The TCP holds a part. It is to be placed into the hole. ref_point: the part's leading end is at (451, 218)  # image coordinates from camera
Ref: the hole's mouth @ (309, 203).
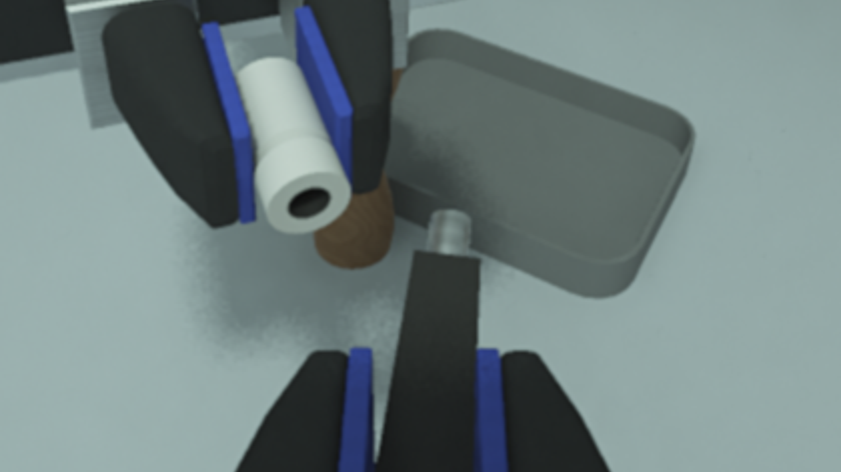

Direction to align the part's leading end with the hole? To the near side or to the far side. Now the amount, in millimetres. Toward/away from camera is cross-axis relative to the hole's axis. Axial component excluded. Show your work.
Tip at (451, 218), hole at (309, 203)
Gap along the axis ≈ 15.2 mm
Pushed straight in, it lands at (404, 125)
Its miss has a component of 30.7 px to the near side
Scale that way ≈ 5.25 px/mm
Offset = 30.7 / 5.25 = 5.8 mm
So: Far side, 5.8 mm
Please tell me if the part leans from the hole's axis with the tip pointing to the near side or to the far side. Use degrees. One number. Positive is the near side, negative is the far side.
9
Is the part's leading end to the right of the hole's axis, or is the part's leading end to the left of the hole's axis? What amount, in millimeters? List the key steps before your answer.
Tip at (451, 218), hole at (309, 203)
Gap along the axis ≈ 15.2 mm
Pushed straight in, it lands at (404, 125)
Its miss has a component of 118.2 px right
Scale that way ≈ 8.18 px/mm
Offset = 118.2 / 8.18 = 14.4 mm
So: Right, 14.4 mm
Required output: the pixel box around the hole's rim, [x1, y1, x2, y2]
[289, 188, 329, 217]
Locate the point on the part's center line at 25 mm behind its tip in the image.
(424, 458)
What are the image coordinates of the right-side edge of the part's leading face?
(471, 218)
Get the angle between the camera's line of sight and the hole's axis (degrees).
51 degrees
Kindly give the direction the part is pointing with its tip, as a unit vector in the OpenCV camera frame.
[0.11, -0.78, 0.61]
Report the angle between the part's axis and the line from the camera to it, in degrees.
66 degrees
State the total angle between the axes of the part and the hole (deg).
31 degrees
